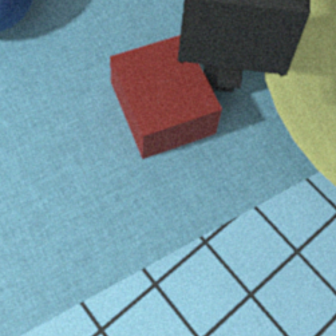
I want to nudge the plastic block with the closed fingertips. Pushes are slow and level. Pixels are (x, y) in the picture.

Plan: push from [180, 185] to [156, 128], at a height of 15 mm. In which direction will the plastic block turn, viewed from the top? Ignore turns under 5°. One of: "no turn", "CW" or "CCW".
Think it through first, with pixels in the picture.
In the picture, it goes mostly up.
The center of mass is at [163, 95].
The push's line passes left of the center of mass.
Pushing up, left of the center of mass, turns it clockwise.
Answer: CW
